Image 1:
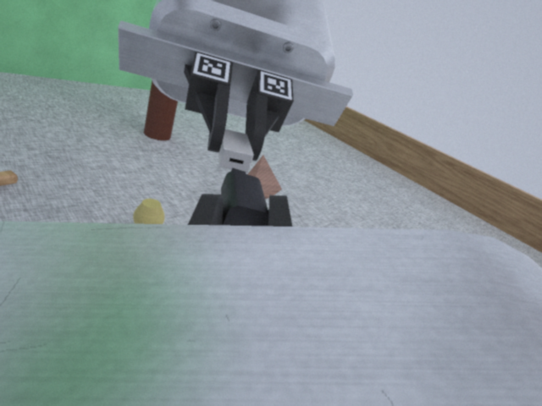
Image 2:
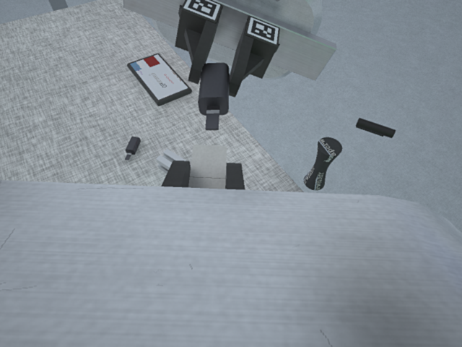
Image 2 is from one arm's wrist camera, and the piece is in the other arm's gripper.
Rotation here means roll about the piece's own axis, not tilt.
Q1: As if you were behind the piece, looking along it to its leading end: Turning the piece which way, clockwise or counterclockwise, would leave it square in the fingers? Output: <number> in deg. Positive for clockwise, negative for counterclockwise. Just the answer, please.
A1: -20
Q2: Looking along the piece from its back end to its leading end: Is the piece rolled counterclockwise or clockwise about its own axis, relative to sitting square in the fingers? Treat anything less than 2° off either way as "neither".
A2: clockwise
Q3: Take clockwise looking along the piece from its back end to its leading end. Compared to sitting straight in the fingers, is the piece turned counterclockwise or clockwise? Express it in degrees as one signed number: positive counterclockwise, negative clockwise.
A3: -20
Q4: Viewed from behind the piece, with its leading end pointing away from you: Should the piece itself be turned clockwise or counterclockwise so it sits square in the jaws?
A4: counterclockwise
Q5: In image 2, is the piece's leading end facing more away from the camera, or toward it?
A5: toward
